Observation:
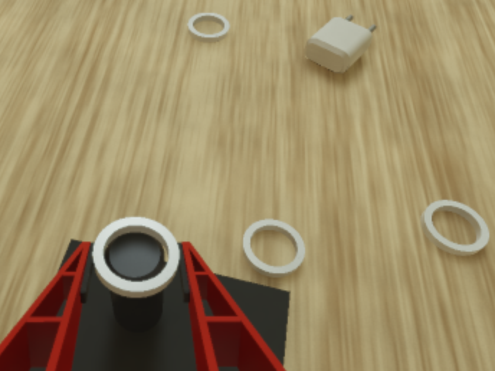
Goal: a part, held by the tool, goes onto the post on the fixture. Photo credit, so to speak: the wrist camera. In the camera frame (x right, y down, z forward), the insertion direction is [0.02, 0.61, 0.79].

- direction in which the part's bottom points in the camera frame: [-0.04, 0.67, 0.74]
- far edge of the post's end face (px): x=133, y=231
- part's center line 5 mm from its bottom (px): x=136, y=252
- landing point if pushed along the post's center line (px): x=135, y=262
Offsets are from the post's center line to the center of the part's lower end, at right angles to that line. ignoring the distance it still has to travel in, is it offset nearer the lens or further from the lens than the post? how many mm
nearer the lens, 3.9 mm
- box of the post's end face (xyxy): [109, 231, 159, 277]
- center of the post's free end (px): x=134, y=253
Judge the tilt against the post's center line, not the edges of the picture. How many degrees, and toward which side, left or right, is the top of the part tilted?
4 degrees, right
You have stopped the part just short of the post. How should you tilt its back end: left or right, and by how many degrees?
Left, 4°
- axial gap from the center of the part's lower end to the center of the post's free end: 2.8 mm
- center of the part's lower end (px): x=135, y=259
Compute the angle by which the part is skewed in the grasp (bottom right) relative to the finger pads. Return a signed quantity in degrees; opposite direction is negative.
-3
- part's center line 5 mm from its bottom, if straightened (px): x=135, y=253
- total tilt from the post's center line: 6°
